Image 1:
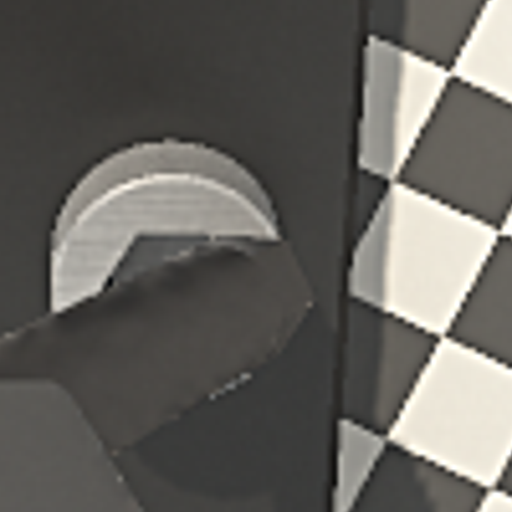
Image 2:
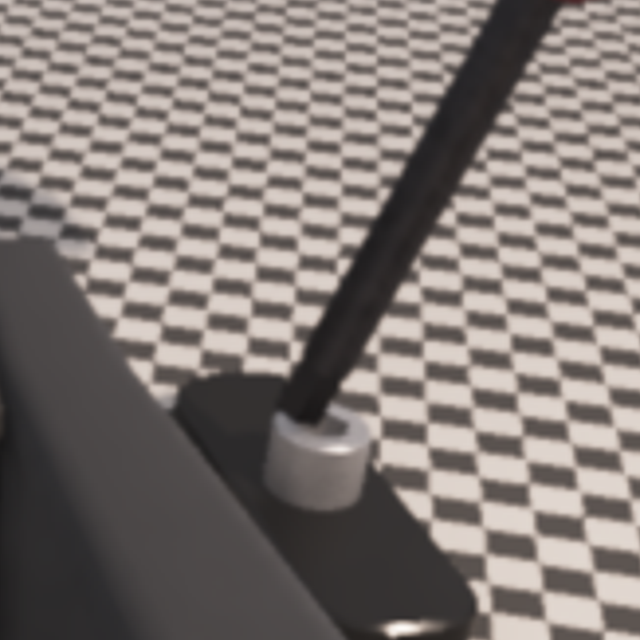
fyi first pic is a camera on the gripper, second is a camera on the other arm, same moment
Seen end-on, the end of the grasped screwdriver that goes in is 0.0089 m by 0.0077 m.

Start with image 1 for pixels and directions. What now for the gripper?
Swing the grasped screwdriver's back end 17° right and 5° down in the image, pivoting on its tip. Move the grasped screwdriver 5.4 mm left and 0.8 mm down in the image. Then slide it straight in.
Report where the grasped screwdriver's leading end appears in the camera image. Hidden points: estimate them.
[252, 293]
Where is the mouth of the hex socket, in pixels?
[169, 292]
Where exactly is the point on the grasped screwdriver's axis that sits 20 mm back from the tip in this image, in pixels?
[171, 336]
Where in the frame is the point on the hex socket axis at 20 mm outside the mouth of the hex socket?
[176, 365]
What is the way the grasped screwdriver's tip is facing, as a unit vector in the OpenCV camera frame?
[0.40, -0.24, 0.89]
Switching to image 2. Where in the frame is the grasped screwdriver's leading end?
[296, 413]
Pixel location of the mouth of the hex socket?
[322, 424]
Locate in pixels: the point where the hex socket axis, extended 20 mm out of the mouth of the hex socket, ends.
[342, 318]
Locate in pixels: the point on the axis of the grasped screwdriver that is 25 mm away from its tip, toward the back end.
[368, 287]
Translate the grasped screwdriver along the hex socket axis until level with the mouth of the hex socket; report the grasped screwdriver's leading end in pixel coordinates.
[294, 429]
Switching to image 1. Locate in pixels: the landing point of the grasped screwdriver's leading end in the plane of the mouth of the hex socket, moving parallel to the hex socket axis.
[250, 283]
